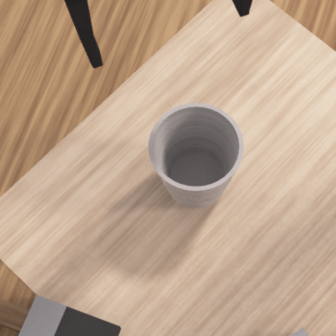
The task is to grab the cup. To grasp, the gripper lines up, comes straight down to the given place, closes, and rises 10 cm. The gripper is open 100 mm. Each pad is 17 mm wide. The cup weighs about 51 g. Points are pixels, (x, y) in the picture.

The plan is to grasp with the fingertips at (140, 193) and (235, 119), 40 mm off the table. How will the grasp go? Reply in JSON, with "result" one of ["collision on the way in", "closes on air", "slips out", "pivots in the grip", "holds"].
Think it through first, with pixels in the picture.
Way in: clear.
The fingers overlap it by 35 mm from their tips.
Width at the pads: 69 mm
Once gripped, the pads press on it head-on.
Weight: about 51 g
Center of mass: (196, 164), 8 mm horizontally from the middle of where it's gripped
The pads can hold that.
Answer: {"result": "holds"}
